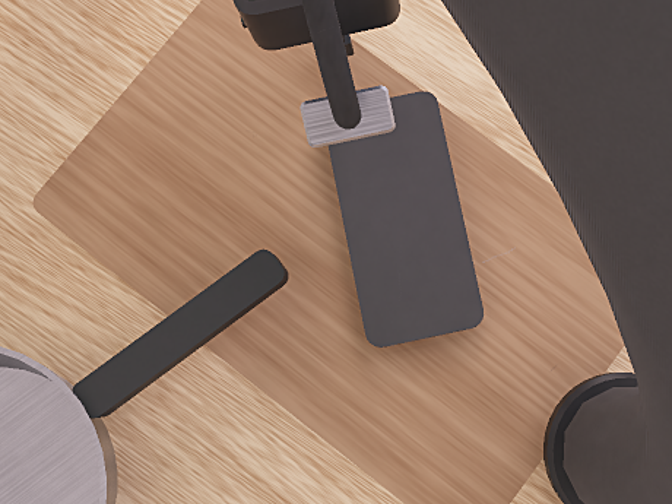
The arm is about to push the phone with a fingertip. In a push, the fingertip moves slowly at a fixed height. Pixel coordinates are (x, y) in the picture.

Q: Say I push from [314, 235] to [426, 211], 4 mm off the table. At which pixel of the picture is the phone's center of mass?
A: [402, 217]

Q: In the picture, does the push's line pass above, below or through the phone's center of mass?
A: Through it

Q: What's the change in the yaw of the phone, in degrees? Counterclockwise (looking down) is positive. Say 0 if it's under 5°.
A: 0
